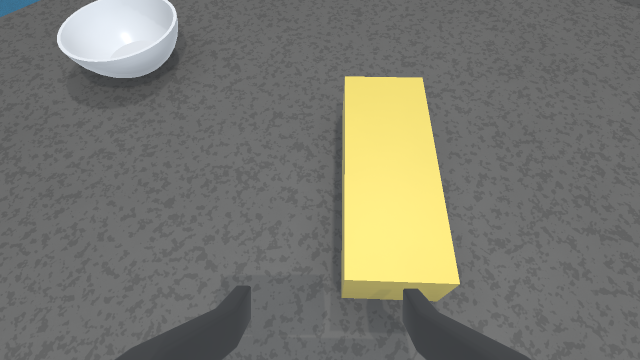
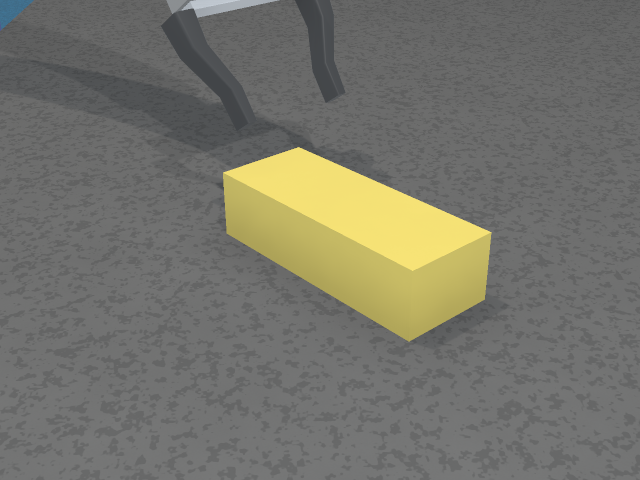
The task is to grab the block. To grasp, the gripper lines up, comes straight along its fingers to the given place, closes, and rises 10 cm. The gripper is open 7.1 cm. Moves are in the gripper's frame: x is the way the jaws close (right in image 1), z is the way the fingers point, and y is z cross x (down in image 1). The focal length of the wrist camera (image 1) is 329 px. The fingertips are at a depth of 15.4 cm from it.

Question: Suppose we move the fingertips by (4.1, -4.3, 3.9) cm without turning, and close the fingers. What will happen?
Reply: The fingers miss it, and close on air.
